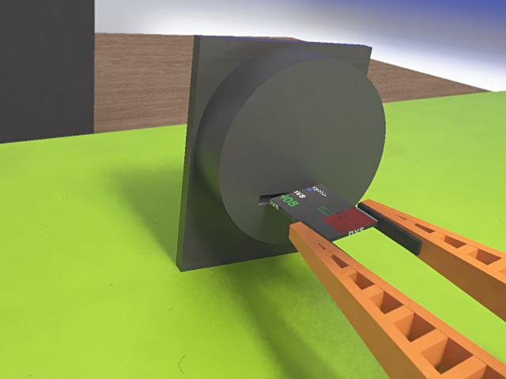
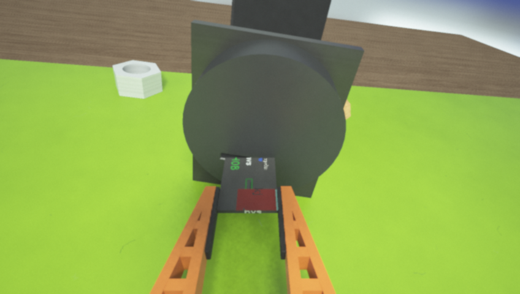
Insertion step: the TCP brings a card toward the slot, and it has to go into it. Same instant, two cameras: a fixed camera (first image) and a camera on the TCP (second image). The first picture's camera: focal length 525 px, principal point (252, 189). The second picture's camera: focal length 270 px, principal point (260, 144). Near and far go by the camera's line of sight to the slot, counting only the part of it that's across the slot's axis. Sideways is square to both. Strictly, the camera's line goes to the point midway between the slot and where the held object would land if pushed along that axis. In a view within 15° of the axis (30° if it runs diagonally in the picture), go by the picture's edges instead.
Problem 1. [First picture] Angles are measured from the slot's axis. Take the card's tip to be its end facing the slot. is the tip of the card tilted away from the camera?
no
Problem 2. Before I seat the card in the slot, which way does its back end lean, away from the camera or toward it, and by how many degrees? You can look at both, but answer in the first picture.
Away from the camera, by 4 degrees.
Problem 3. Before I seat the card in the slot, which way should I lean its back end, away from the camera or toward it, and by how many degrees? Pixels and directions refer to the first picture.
Toward the camera, by 4 degrees.
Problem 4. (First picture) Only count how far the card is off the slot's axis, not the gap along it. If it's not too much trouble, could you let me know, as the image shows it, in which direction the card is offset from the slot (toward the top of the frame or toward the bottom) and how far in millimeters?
Toward the top of the frame, 3.1 mm
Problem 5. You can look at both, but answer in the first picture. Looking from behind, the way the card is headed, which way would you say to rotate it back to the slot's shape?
Clockwise.
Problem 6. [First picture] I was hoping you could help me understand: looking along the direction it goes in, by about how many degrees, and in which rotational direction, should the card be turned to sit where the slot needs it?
8° clockwise
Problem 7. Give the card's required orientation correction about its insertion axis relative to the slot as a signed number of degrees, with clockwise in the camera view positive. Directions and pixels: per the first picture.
8°
